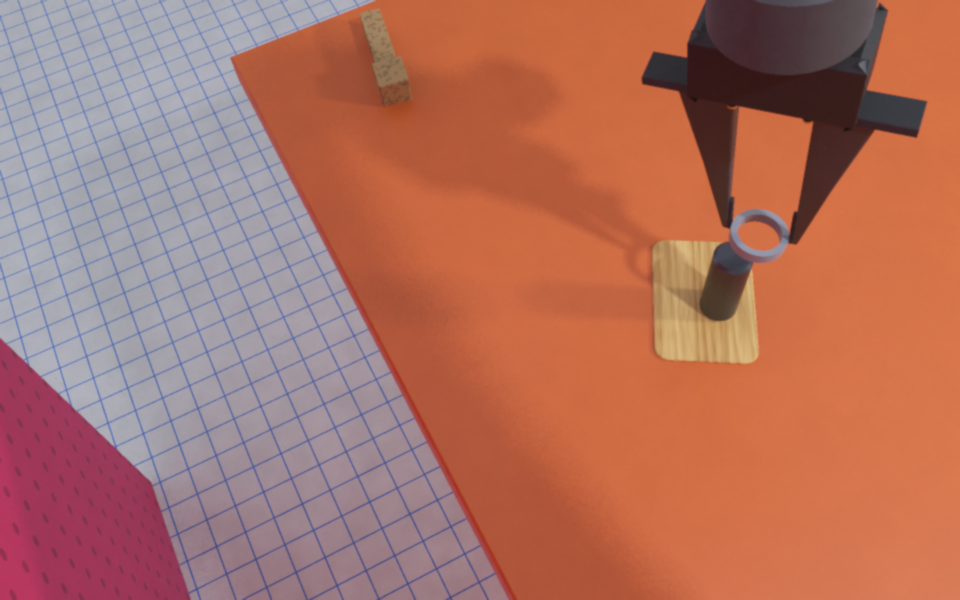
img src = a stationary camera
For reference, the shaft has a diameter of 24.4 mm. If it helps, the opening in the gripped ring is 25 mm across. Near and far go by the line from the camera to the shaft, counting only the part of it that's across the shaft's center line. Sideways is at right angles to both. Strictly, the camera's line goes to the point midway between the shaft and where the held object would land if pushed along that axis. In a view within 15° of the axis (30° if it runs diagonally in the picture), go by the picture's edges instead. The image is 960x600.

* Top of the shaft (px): [733, 255]
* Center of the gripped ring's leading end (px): [757, 239]
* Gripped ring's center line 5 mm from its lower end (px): [759, 234]
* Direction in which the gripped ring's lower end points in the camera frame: [0.03, 0.50, 0.86]
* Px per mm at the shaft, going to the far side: 1.4
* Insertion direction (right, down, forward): [0.06, 0.51, 0.86]
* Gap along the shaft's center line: 0.0274 m
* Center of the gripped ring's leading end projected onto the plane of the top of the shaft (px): [747, 265]

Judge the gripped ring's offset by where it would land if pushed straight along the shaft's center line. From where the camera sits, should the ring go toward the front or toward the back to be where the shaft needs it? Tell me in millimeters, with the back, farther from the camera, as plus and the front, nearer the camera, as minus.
+4.0 mm

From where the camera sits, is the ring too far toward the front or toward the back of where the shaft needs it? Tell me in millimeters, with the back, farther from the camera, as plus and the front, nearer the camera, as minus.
-4.0 mm
